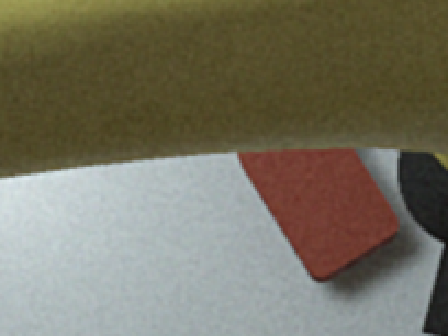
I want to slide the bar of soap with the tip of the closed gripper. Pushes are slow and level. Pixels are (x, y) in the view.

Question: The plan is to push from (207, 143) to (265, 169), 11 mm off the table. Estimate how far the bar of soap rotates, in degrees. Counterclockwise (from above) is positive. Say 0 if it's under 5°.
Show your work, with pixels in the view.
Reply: In the view, it goes mostly right.
The center of mass is at (318, 192).
The push's line passes through the center of mass.
Pushing right, through the center of mass, slides it with almost no turn.
Answer: 0
